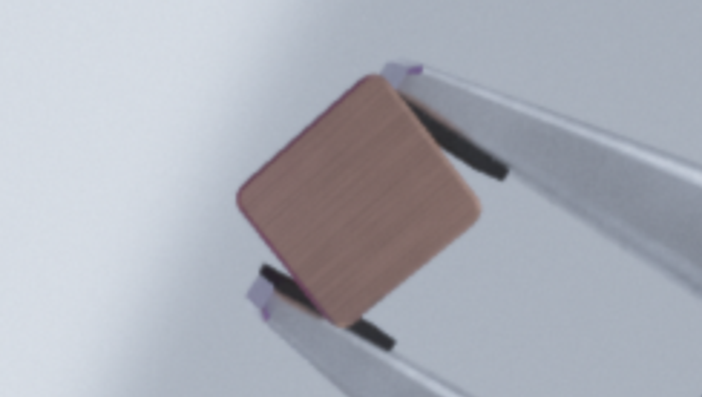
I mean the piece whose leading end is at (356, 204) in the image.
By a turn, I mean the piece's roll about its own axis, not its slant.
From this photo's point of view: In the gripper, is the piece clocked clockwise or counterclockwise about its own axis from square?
Clockwise
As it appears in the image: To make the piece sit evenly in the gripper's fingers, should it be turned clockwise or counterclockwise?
Counterclockwise
